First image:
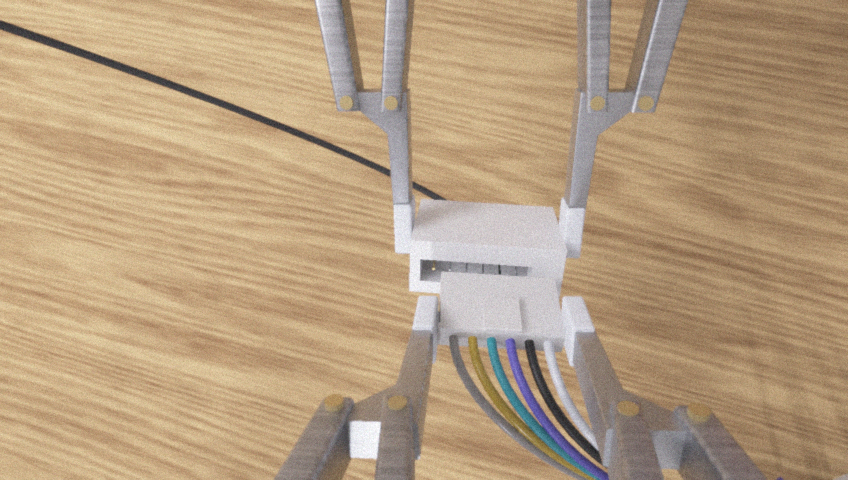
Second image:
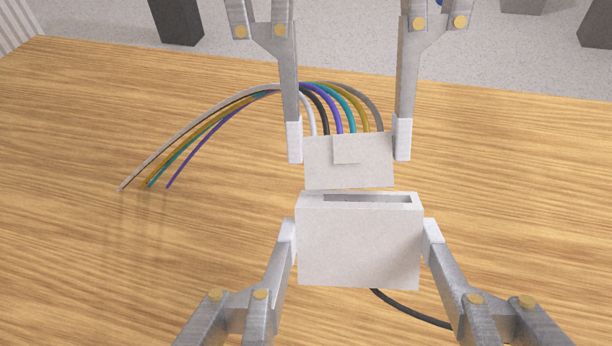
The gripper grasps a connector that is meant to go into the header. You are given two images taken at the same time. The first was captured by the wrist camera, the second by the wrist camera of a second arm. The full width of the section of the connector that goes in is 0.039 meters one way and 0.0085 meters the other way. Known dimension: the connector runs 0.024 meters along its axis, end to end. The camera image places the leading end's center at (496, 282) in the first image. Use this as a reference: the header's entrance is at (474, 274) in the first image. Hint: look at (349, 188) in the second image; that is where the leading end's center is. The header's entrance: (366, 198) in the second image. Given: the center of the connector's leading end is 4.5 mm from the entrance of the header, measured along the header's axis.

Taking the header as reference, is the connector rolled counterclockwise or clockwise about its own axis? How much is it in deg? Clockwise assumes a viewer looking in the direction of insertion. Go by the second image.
2° clockwise
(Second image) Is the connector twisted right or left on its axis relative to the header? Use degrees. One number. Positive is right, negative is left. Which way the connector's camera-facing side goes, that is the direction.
-2
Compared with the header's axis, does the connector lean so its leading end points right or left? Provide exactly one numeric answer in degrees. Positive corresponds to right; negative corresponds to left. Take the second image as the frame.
3
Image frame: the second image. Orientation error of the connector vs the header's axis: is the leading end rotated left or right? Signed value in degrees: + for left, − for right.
-3
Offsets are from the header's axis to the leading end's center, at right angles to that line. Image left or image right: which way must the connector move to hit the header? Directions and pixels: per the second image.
Image right
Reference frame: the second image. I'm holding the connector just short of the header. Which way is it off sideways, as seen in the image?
Left.
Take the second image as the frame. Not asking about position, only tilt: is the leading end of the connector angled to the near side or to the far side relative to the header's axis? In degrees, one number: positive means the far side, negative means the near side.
-18
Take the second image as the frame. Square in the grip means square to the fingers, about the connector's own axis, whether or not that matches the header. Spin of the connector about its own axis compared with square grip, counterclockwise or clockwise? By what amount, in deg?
7° clockwise
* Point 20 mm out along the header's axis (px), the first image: (474, 304)
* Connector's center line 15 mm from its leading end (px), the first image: (498, 316)
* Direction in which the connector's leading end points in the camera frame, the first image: [0.04, -0.69, 0.72]
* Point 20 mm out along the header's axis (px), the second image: (366, 155)
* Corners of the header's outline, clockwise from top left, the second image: (323, 193), (409, 195), (412, 202), (321, 201)
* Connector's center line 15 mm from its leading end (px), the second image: (347, 155)
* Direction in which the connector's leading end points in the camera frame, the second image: [0.05, 1.00, 0.01]
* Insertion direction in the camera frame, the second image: [0.03, 0.95, 0.31]
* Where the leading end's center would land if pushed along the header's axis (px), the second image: (349, 197)
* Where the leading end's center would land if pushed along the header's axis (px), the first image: (495, 276)
